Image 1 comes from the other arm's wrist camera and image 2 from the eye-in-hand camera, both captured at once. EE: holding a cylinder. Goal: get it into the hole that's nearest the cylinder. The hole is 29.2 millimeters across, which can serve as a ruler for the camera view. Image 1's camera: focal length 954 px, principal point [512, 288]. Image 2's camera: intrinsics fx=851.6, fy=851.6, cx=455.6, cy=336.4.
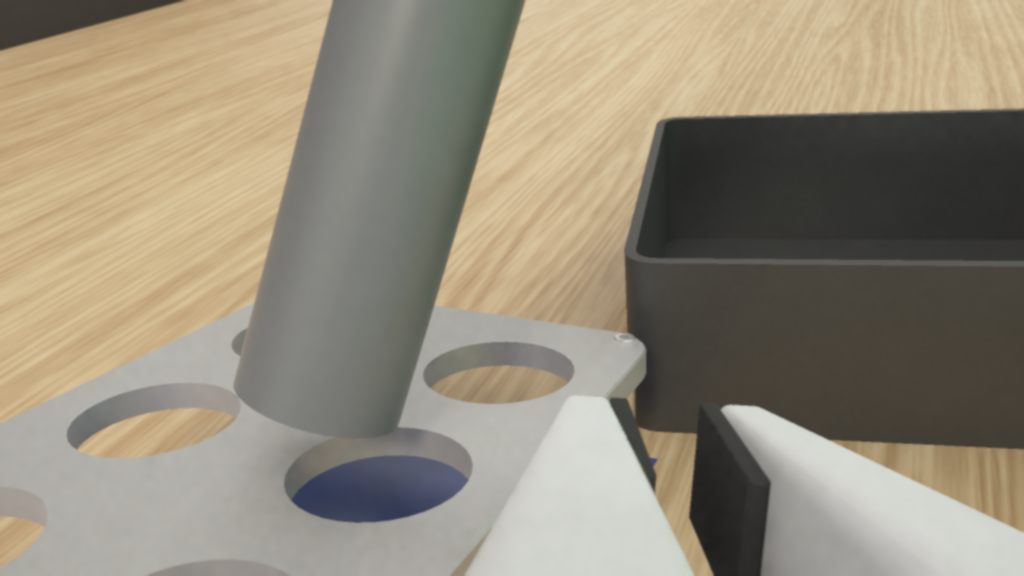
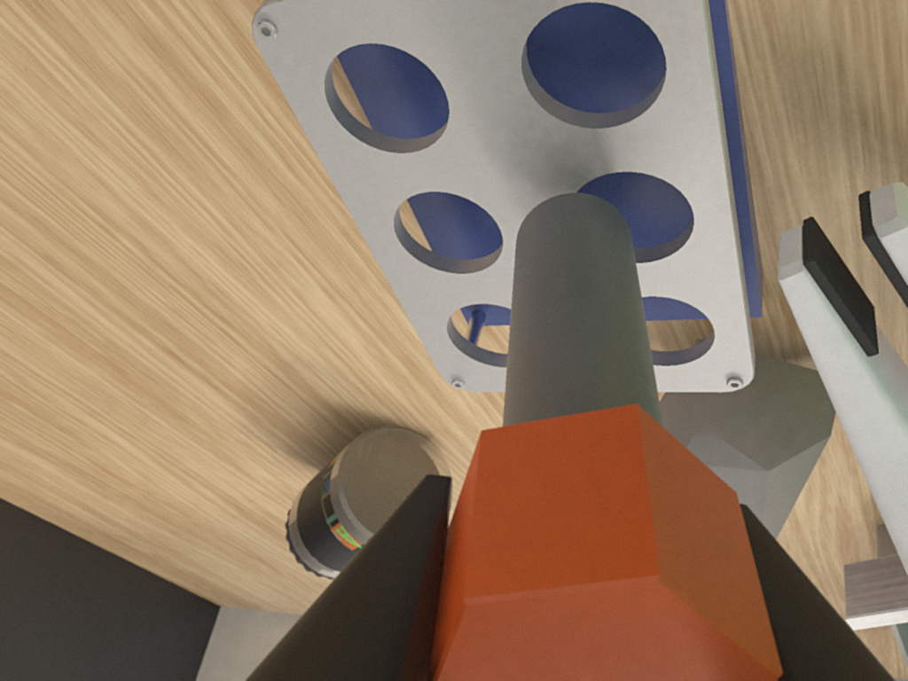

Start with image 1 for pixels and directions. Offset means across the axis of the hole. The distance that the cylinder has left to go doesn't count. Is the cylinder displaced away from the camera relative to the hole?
Yes
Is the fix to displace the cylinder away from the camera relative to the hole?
No
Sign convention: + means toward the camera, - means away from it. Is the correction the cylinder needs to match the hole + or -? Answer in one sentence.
The correction is +.
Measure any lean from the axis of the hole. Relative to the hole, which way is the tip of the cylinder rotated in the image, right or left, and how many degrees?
Left, 20 degrees
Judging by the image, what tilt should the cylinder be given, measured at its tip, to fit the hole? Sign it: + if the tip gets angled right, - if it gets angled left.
20°
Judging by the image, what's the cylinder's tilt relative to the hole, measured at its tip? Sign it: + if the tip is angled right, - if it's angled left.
-20°
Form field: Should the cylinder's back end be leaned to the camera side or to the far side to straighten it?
The back end should be leaned 3° to the camera side.
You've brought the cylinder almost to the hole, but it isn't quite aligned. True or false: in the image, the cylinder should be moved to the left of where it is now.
False
